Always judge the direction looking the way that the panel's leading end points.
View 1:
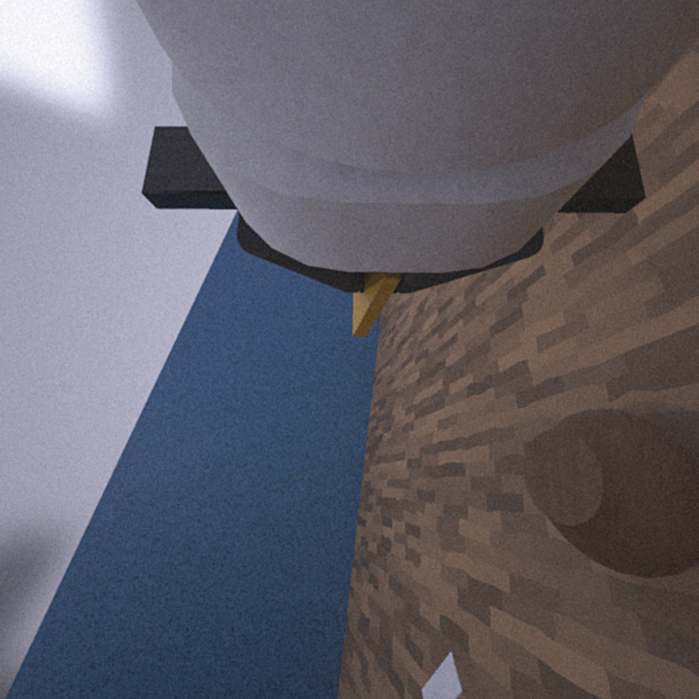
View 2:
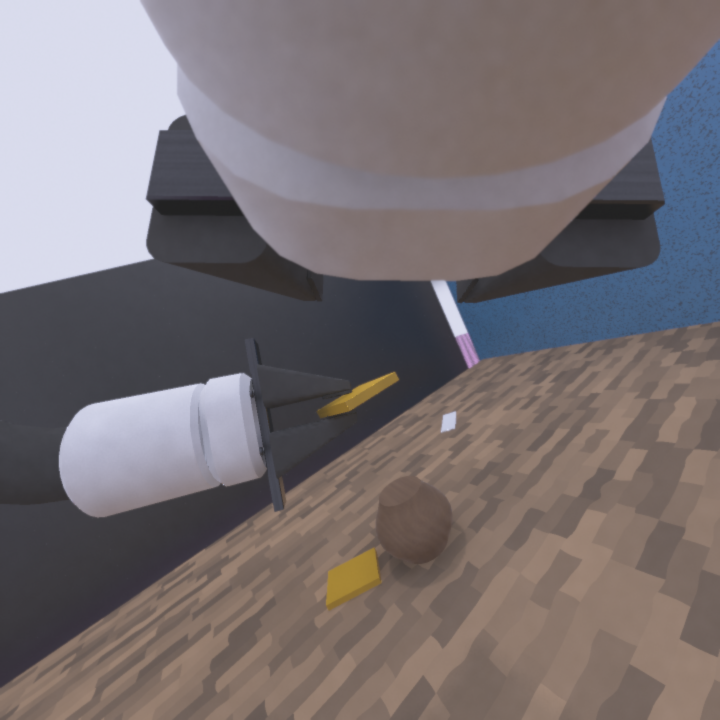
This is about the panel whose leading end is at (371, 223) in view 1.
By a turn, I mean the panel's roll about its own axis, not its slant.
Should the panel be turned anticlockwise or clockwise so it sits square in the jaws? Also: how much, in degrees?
anticlockwise, 17°
